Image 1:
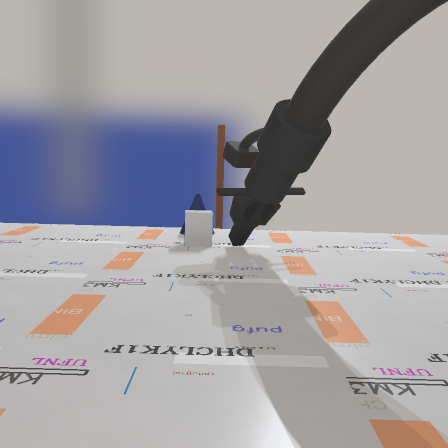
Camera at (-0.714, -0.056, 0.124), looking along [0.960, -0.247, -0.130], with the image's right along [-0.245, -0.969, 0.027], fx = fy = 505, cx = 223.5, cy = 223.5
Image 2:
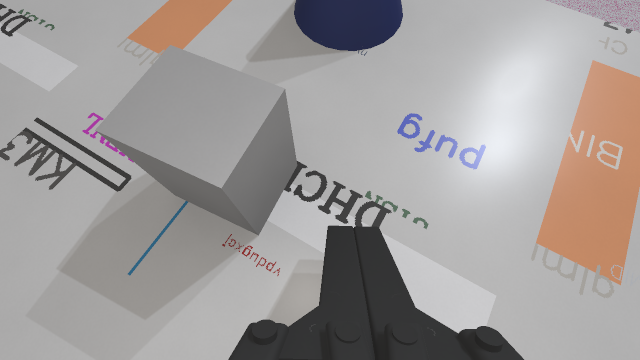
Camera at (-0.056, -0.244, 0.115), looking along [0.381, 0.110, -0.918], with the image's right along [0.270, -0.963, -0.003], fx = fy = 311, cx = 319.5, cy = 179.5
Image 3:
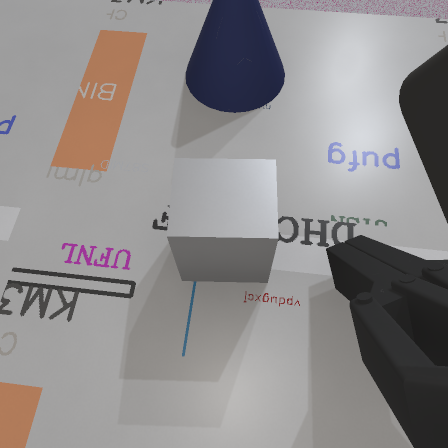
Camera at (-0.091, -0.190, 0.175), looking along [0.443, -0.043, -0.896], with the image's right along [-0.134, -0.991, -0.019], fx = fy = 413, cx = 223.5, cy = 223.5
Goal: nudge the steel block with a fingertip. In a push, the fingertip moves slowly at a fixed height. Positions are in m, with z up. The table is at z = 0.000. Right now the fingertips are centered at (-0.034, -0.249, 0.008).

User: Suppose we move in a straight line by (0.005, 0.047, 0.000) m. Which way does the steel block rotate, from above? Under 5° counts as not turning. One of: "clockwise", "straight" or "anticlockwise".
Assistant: clockwise
